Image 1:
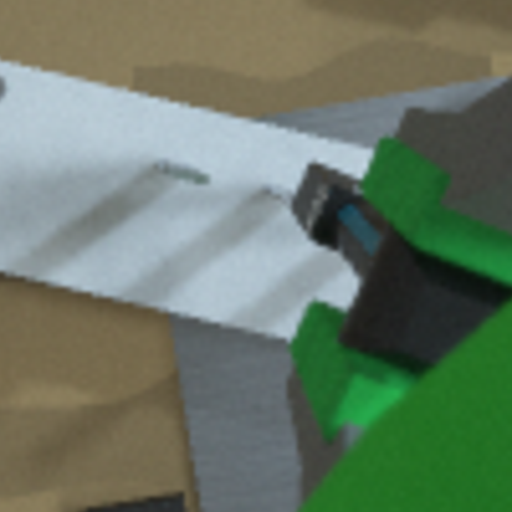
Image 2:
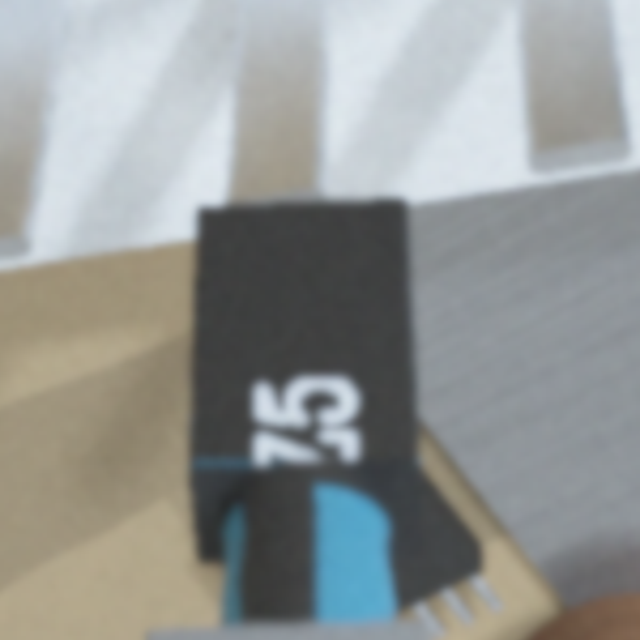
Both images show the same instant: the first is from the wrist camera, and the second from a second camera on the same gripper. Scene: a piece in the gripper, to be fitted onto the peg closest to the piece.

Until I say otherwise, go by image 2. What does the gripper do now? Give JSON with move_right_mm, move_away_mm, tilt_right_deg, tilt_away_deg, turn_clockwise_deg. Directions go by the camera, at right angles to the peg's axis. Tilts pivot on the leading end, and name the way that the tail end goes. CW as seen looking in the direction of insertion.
{"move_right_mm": -2.0, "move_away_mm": 2.4, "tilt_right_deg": -2, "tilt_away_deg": -6, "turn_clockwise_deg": -8}
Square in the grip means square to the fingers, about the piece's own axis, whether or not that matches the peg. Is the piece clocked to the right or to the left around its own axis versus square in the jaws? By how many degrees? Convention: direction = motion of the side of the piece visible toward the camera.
0 degrees
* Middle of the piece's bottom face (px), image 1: (340, 200)
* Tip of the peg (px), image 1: (313, 205)
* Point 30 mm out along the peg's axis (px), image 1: (345, 218)
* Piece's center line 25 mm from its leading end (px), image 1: (366, 231)
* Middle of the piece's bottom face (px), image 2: (303, 249)
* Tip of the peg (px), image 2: (275, 206)
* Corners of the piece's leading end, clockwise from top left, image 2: (194, 201), (408, 192), (409, 295), (203, 303)
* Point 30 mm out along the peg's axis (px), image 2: (261, 476)
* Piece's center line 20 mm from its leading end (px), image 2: (305, 461)
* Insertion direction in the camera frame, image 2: [0.04, -0.71, 0.70]
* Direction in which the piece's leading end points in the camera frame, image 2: [0.02, -0.78, 0.62]
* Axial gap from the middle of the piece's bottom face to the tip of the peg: 9 mm
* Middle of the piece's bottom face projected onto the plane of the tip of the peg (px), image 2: (306, 177)
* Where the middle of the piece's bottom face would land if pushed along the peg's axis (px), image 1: (331, 197)
